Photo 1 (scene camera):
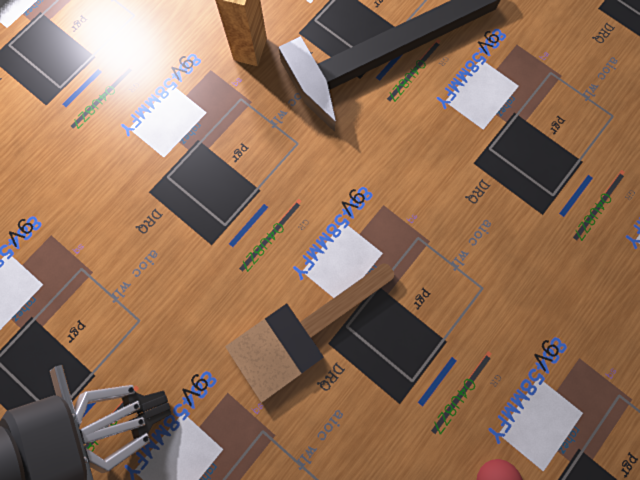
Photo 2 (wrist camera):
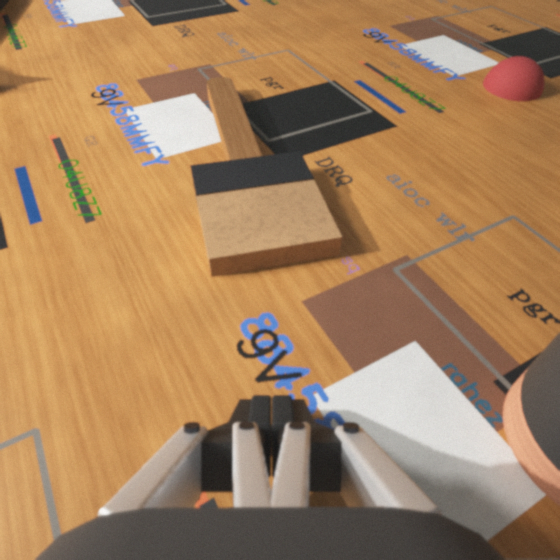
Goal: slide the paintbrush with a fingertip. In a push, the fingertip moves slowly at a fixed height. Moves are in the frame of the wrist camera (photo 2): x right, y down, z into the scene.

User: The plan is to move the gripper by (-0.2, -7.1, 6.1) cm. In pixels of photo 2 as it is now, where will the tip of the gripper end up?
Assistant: (269, 232)

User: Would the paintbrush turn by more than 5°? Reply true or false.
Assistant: false
